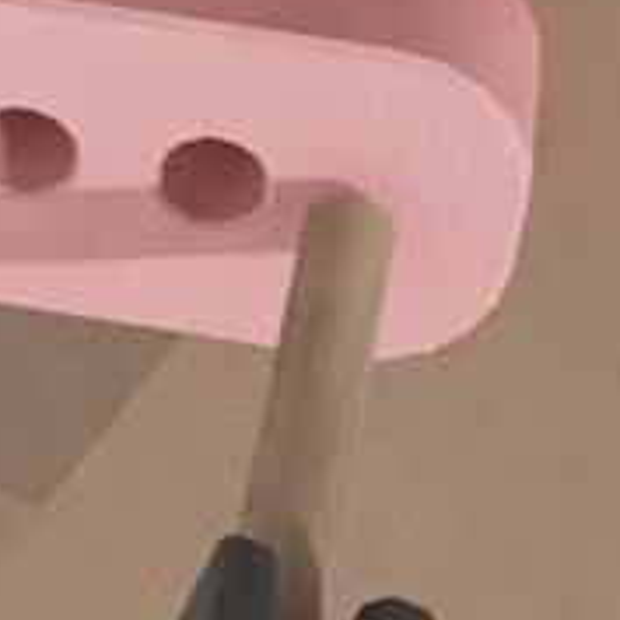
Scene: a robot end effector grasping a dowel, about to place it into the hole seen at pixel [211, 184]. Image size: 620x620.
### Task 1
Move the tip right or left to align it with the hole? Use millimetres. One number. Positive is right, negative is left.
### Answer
-7.0

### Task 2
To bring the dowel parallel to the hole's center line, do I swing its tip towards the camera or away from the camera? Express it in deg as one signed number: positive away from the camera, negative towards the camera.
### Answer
10

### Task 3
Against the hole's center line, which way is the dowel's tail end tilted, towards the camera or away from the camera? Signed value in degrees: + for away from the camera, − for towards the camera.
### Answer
10

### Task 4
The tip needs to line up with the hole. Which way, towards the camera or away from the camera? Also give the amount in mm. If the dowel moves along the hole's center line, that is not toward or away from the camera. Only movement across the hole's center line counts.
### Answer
towards, 0.4 mm

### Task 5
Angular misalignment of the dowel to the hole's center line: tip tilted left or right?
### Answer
right

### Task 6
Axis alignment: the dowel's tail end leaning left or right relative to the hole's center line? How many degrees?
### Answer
left, 2°

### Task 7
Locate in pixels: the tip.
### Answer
(351, 221)

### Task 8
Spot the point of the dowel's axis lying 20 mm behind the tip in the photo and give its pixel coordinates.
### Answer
(282, 561)

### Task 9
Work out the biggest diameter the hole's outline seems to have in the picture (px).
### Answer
109 px

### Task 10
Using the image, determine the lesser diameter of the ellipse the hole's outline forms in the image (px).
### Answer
83 px

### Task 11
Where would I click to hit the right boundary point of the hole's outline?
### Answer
(265, 193)

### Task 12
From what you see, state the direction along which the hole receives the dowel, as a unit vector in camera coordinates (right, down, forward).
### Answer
[0.18, -0.70, 0.69]

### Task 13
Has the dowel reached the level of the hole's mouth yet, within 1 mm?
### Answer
yes

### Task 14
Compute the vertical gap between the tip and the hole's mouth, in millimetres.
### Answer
0.5 mm

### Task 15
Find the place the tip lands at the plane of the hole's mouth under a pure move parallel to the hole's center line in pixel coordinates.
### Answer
(352, 214)
